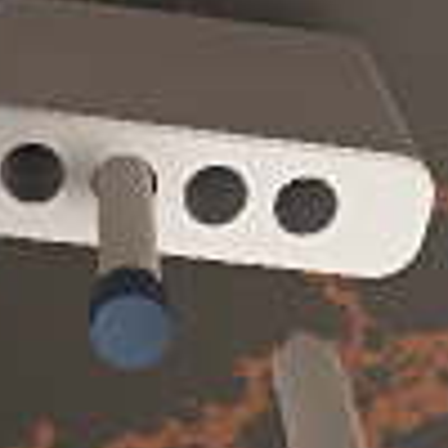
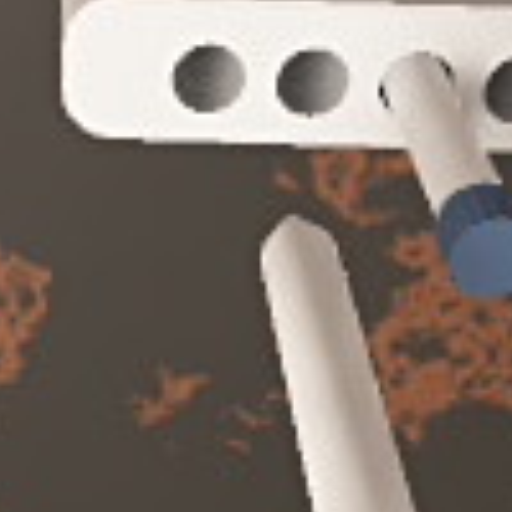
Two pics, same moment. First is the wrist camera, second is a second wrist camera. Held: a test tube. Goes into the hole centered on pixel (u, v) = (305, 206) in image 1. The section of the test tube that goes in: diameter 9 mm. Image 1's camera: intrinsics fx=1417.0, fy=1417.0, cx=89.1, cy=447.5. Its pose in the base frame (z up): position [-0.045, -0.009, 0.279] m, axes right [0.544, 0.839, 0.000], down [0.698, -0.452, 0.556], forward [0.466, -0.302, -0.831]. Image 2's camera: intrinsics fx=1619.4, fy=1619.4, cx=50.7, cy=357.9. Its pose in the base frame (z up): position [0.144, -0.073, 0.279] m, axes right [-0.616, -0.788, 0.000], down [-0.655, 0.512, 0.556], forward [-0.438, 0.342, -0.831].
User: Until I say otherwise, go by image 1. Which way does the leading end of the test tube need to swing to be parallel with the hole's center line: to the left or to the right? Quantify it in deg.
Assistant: 0 deg

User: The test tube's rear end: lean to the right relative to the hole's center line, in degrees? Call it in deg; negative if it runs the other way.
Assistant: 0

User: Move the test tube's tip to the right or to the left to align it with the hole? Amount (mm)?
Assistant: right, 6 mm

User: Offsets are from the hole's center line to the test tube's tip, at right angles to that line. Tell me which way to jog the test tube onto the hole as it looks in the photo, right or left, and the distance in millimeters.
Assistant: Right, 6 millimeters
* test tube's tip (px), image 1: (299, 337)
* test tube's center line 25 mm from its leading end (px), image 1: (324, 435)
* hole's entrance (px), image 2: (208, 79)
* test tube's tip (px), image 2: (290, 223)
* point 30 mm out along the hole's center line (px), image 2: (227, 175)
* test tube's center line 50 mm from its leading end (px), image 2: (355, 478)
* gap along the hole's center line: 44 mm
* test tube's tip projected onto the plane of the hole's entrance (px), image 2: (253, 75)
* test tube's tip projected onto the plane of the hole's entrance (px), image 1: (266, 206)

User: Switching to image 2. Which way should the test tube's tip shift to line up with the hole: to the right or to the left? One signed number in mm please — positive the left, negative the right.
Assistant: 6

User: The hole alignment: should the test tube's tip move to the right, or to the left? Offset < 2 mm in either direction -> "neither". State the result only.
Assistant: left
